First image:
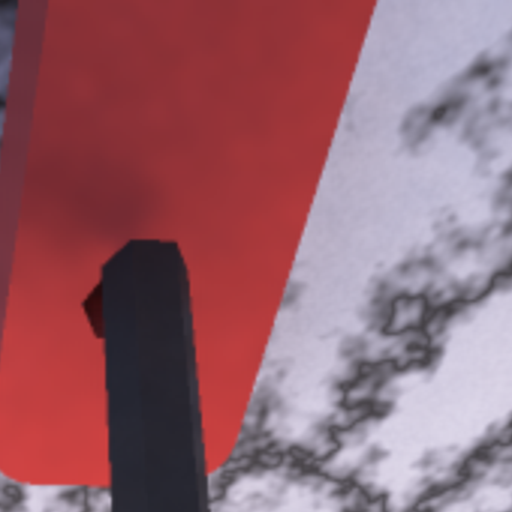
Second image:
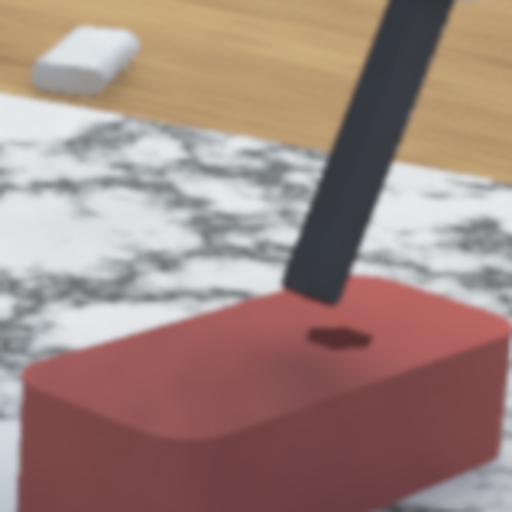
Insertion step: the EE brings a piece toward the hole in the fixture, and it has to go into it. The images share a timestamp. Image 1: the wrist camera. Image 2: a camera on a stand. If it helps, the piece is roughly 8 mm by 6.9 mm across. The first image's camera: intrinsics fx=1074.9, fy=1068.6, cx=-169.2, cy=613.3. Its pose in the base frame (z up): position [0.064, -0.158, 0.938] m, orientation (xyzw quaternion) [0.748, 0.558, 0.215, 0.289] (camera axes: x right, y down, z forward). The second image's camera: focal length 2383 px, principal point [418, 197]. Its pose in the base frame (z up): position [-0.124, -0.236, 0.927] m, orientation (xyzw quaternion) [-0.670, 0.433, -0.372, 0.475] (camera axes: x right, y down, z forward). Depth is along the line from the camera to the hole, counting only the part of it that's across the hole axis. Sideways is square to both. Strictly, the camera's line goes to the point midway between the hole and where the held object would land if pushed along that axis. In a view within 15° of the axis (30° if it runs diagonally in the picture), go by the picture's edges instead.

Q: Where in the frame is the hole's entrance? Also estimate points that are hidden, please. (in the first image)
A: [123, 304]
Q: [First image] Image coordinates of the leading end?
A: [144, 264]
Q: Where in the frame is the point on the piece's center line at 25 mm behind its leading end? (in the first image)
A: [159, 488]
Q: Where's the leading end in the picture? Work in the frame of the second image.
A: [308, 297]
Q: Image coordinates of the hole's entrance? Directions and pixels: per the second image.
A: [338, 337]
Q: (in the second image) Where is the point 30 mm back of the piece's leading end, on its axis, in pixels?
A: [404, 47]
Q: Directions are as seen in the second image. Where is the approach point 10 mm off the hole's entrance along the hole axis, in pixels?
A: [345, 255]
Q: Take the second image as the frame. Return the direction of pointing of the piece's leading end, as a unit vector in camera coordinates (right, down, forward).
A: [-0.36, 0.93, 0.02]
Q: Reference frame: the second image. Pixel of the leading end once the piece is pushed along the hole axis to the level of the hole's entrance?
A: [303, 353]
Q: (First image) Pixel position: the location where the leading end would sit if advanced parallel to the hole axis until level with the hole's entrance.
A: [129, 234]
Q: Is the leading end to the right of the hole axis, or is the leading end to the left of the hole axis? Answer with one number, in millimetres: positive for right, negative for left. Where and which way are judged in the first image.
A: 3
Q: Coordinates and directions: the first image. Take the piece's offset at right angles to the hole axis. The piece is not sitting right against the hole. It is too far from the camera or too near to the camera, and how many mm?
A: Too near to the camera, by 7 mm.
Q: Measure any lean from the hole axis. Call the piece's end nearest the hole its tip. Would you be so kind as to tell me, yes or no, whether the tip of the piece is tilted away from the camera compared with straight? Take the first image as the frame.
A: No
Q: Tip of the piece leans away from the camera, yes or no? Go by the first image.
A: No
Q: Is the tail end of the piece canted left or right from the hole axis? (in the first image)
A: left
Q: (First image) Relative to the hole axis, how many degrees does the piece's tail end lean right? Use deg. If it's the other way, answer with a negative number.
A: -15
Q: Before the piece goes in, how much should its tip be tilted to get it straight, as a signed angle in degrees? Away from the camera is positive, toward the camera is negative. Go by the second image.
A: +14°
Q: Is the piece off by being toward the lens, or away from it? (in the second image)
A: Toward the lens, 6 mm.
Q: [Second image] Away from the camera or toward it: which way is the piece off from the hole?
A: toward
